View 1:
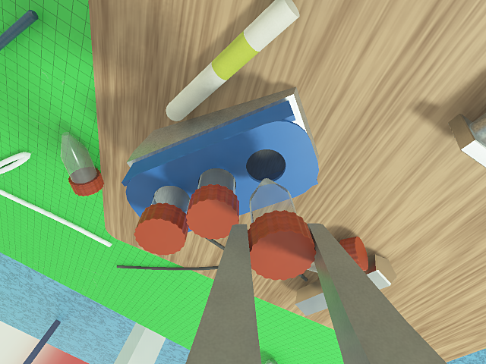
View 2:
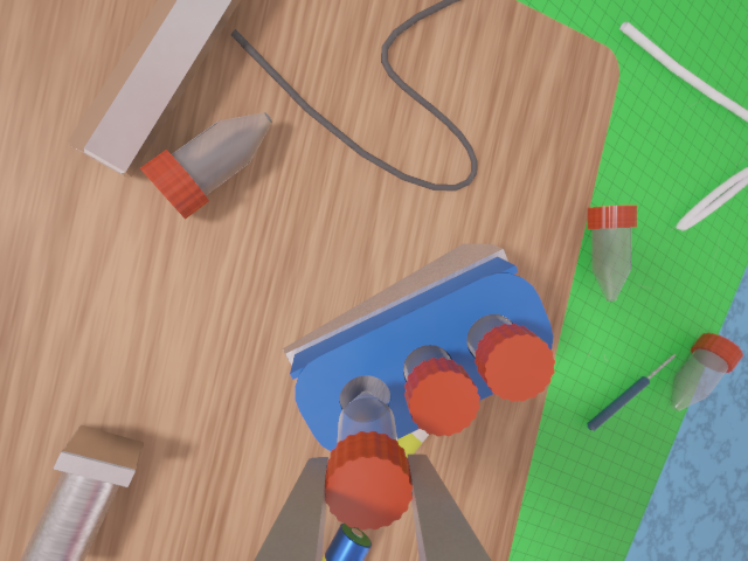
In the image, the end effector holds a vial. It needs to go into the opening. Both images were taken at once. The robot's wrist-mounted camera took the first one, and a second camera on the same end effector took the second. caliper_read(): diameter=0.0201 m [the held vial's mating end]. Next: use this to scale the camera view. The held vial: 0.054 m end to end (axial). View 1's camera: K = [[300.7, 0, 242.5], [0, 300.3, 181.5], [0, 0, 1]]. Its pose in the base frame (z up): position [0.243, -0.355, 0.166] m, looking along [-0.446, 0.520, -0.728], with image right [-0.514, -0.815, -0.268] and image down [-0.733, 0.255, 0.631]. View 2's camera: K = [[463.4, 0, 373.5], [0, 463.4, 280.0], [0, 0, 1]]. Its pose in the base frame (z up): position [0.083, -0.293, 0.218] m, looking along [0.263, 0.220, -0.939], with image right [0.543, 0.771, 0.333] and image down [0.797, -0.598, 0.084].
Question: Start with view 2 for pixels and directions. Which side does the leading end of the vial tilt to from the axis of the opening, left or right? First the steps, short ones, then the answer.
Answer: Leading end at [366, 396]
50 mm back along its center line: [368, 485]
If it were straight, that would be at [376, 476]
The difference has a component of 8.5 px left
At about 3.43 px/mm, that's 8.5 / 3.43 = 2.5 mm
Its back end leans asin(2.5 / 50) = 3° that way, so its leading end points right
Final answer: right
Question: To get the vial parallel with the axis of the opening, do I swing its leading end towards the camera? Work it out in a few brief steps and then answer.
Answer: If it were straight, the vial would be seen about 27° from end-on
It's seen about 30° from end-on
Its back end leans 30 - 27 = 3° away from the camera, so its leading end points towards the camera
Final answer: no
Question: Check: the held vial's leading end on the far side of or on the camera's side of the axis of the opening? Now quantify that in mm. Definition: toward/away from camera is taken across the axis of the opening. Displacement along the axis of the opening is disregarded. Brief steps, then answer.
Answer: View 2: leading end at [366, 396], opening at [365, 399]
View 1: leading end at [266, 182], opening at [265, 166]
Let g be the gap along the axis, d the offset away from view 2's camera, and s the offset to the right in view 2
s ≈ 0.4 mm
In view 2 it looks -1.0 mm out along the axis: 0.46 g + 0.89 d = -1.0
In view 1 it looks 8.1 mm out along the axis: 0.52 g - 0.85 d - 0.06 s = 8.1
Solving: g = 7.5 mm, d = -5.0 mm
Final answer: camera's side, 5.0 mm
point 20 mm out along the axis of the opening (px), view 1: [268, 188]
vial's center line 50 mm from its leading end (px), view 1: [280, 249]
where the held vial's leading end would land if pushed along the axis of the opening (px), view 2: [364, 388]
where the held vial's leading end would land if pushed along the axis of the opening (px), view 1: [265, 174]
